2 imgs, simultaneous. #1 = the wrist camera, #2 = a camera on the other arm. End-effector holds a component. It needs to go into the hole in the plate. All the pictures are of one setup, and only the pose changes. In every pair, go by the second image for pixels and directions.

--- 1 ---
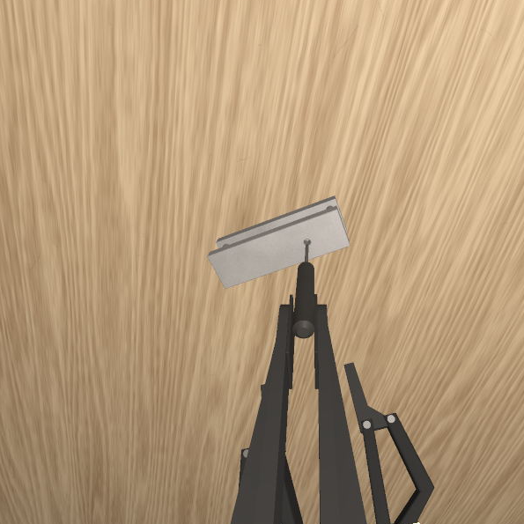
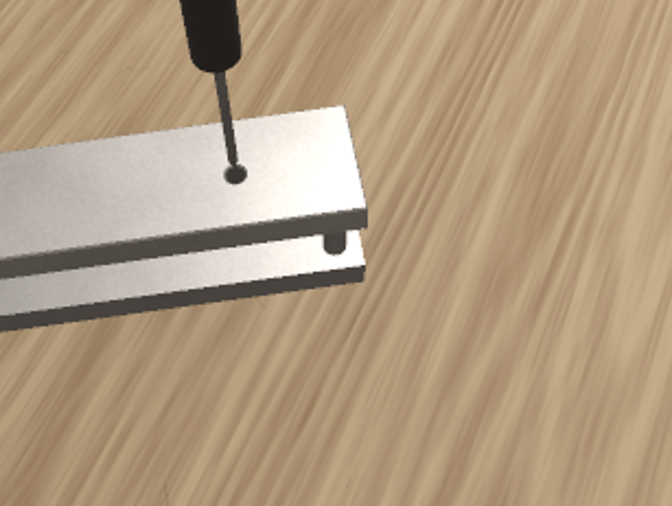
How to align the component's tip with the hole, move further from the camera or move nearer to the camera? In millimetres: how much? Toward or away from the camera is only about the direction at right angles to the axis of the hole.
0.0 mm
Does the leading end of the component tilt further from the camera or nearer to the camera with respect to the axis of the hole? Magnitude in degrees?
0°
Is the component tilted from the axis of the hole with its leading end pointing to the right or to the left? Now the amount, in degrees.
0°
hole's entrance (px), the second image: (235, 174)
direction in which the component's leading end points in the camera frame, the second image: [0.08, 0.60, 0.80]

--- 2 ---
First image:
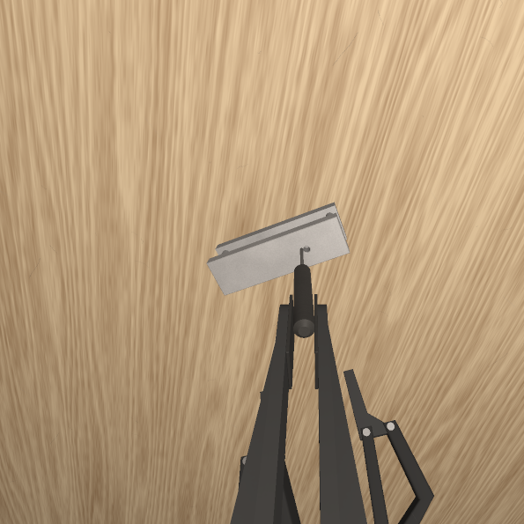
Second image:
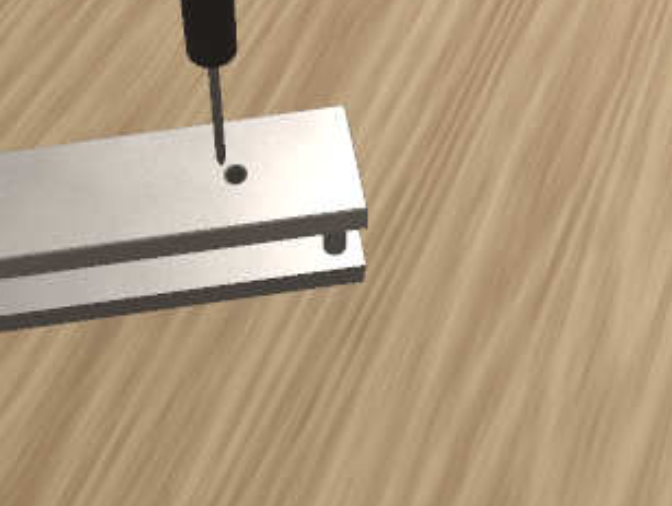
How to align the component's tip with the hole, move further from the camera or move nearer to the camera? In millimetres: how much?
nearer, 2.3 mm
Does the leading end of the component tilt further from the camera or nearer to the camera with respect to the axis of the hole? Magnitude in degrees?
nearer, 1°
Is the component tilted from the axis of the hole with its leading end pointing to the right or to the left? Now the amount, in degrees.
left, 3°
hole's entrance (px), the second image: (235, 174)
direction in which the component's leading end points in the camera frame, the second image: [0.03, 0.61, 0.79]

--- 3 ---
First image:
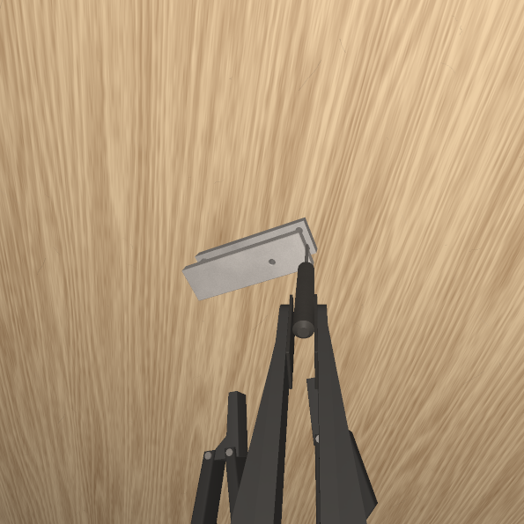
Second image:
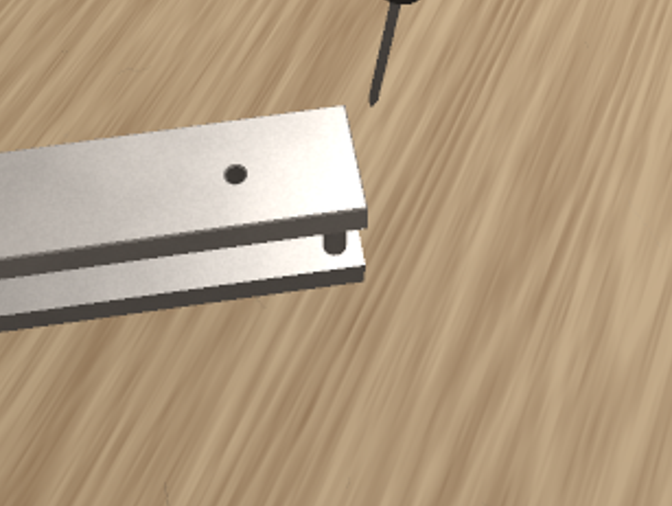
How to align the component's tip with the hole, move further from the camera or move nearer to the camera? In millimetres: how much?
nearer, 9.9 mm
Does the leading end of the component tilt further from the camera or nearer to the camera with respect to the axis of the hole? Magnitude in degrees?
further, 1°
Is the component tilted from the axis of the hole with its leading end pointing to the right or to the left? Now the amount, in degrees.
left, 6°
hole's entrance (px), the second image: (235, 174)
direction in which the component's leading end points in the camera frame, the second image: [-0.03, 0.58, 0.82]

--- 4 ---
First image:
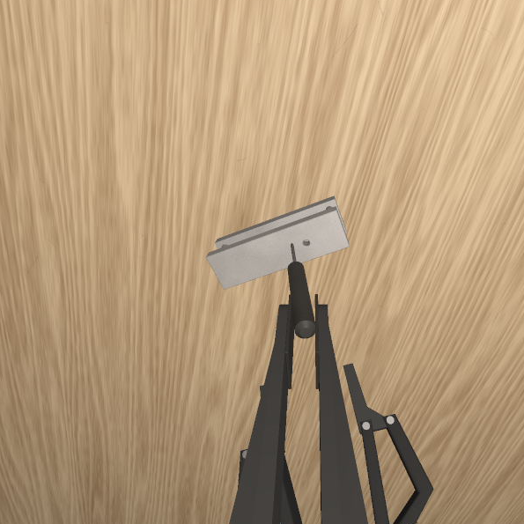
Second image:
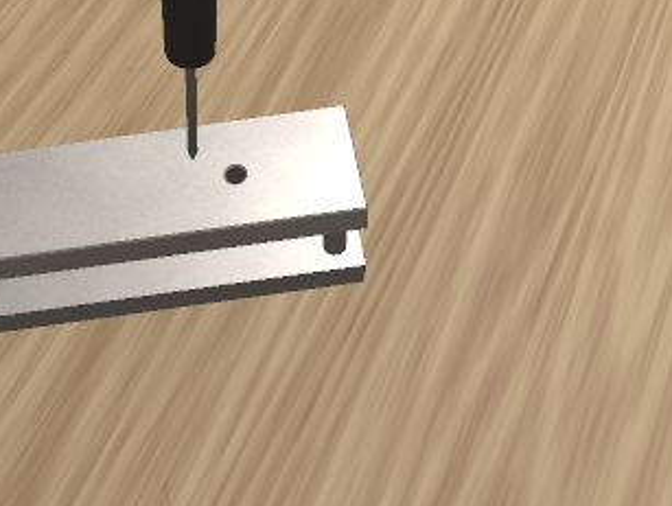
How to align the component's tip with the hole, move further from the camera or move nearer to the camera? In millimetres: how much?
nearer, 4.3 mm
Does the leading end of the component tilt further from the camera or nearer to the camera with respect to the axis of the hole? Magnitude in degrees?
further, 3°
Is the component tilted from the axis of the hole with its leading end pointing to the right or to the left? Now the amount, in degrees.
left, 6°
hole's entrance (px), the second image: (235, 174)
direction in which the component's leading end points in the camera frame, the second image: [-0.03, 0.57, 0.82]
